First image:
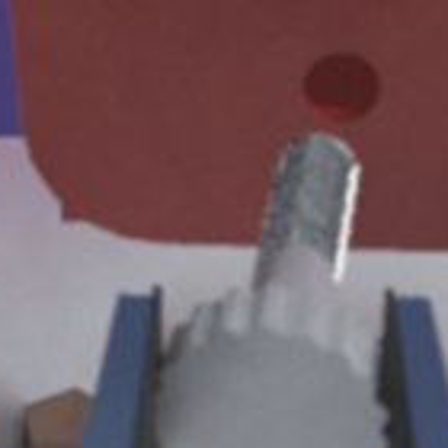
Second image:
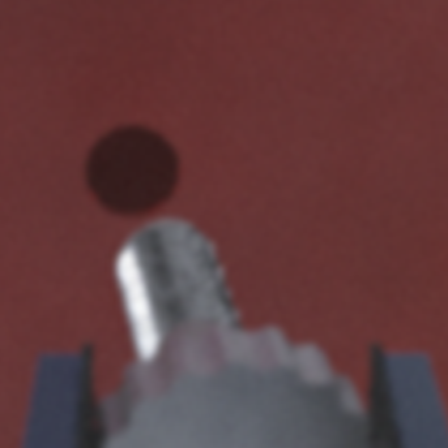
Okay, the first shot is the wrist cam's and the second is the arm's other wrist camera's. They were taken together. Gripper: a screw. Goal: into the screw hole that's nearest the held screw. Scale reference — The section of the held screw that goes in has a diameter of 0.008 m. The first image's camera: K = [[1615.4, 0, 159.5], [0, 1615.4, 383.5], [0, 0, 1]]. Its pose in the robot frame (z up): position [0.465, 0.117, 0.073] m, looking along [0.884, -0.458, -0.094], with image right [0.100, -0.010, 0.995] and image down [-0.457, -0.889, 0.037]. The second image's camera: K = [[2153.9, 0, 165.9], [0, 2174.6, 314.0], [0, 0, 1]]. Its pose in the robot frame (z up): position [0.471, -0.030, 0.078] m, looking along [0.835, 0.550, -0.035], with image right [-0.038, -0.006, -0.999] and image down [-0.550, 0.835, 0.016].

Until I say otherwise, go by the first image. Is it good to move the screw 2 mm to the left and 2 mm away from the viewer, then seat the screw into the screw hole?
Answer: Not yet. That move goes the wrong way. Swing the screw's rear end 4° to the right, pivoting on its leading end. Shift the screw 2 mm to the right and 2 mm away from the viewer. Then slide it straight in.
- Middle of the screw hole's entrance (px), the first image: (341, 87)
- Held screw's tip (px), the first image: (317, 167)
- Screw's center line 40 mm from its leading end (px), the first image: (269, 417)
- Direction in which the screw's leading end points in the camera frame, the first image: [0.17, -0.61, 0.78]
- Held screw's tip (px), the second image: (166, 264)
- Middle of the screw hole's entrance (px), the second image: (132, 171)
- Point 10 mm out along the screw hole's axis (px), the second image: (135, 207)
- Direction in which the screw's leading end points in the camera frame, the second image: [-0.11, -0.38, 0.92]
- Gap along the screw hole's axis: 19 mm
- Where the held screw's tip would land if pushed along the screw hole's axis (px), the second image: (158, 191)
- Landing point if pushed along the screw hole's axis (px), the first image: (320, 72)
